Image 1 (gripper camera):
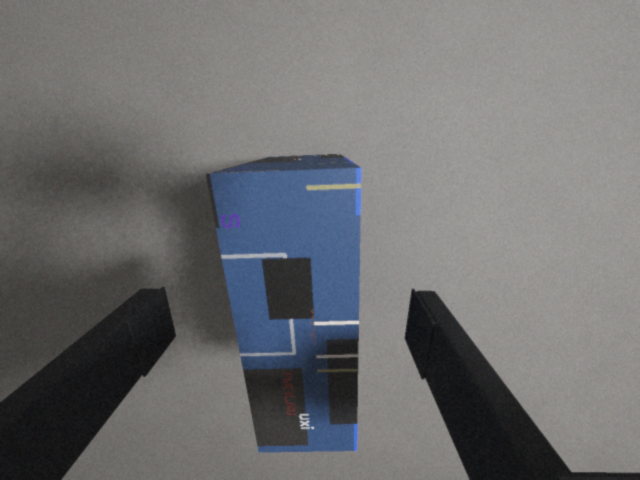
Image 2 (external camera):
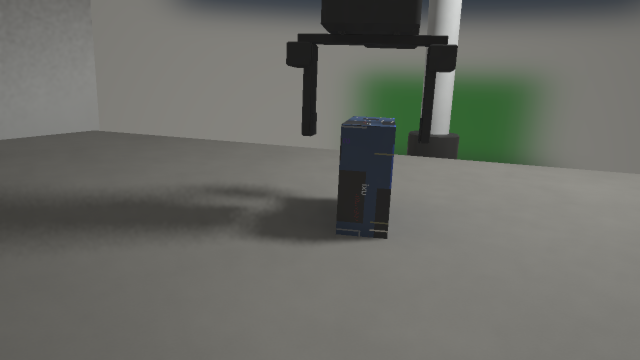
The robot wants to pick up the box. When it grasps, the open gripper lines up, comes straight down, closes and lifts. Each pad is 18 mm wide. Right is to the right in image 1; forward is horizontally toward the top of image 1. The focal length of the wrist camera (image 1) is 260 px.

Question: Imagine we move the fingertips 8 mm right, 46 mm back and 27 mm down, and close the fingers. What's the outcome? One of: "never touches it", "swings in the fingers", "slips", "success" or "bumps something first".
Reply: success

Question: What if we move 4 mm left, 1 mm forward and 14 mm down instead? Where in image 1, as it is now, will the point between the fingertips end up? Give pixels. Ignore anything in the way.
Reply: (282, 288)

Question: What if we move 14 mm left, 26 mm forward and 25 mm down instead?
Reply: (256, 211)
